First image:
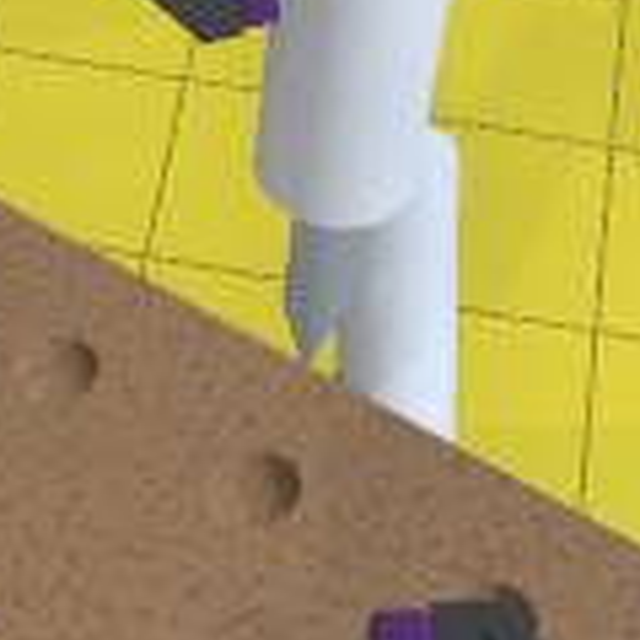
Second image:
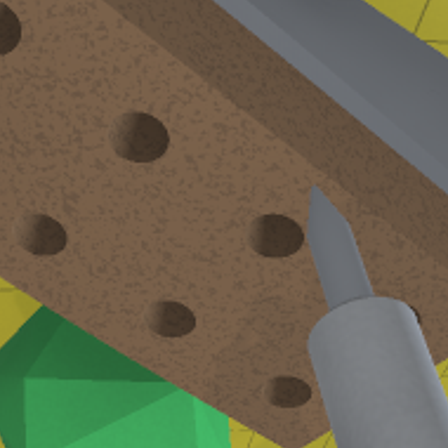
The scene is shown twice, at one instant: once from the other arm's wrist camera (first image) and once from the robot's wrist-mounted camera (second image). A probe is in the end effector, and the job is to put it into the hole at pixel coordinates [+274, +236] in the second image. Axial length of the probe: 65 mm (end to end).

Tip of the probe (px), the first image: (305, 362)
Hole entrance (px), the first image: (252, 489)
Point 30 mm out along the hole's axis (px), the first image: (167, 211)
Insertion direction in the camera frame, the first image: [0.21, 0.72, 0.66]
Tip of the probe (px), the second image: (314, 187)
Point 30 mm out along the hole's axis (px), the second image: (257, 431)
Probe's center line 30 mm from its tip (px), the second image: (382, 395)
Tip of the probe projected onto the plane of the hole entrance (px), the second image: (314, 175)
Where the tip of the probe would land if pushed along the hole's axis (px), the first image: (310, 380)

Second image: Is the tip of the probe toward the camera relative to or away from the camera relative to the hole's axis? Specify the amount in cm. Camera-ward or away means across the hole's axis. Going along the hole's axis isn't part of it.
Toward, 1.01 cm

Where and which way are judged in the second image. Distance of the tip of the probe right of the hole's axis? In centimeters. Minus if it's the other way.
0.43

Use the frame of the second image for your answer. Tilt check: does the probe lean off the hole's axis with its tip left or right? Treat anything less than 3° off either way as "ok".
Left

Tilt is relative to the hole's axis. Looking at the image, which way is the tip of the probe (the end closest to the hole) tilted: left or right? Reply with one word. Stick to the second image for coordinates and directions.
left

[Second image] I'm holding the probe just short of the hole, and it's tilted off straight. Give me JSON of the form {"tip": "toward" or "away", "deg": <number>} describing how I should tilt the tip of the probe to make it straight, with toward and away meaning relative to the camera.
{"tip": "away", "deg": 2.9}

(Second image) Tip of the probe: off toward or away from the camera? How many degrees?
Toward, 2.9°

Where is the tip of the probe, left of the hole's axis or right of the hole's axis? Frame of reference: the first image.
Right

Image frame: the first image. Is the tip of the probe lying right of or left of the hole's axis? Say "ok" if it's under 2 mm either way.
Right
